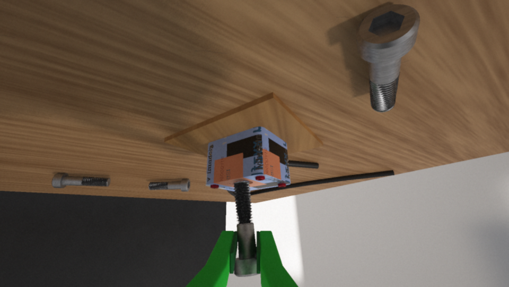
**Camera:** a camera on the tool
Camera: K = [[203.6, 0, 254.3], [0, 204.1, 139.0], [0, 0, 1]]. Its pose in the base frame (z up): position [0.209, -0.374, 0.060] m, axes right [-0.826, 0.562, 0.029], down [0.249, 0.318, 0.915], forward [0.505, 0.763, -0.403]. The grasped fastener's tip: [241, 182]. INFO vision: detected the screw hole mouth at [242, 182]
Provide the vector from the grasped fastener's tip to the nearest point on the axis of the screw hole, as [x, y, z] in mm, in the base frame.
[3.8, 6.1, 0.0]
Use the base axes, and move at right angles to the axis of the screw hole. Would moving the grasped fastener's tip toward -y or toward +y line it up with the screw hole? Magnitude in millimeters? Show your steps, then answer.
Move to the right ≈ 0.7 mm, along [-0.79, 0.61, 0.00]
Move further from the camera ≈ 7.1 mm, along [0.61, 0.79, 0.00]
y: 0.7 × 0.61 + 7.1 × 0.79 = 6.0 mm
So: +y, 6.0 mm
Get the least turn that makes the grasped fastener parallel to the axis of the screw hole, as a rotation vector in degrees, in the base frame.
[2, 4, 0]
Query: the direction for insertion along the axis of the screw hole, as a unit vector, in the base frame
[0.00, 0.00, -1.00]
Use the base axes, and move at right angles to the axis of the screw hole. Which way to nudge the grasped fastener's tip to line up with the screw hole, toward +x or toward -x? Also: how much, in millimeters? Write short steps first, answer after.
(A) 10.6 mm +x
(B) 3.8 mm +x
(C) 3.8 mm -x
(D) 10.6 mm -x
Move to the right ≈ 0.7 mm, along [-0.79, 0.61, 0.00]
Move further from the camera ≈ 7.1 mm, along [0.61, 0.79, 0.00]
x: 0.7 × -0.79 + 7.1 × 0.61 = 3.8 mm
So: B
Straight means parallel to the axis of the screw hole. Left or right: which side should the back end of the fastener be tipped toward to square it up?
Left
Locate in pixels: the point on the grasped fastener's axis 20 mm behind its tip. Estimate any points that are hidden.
[244, 218]
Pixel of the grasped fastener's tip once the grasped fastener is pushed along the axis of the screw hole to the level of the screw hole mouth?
[241, 180]
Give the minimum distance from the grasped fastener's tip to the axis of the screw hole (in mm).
7.2 mm
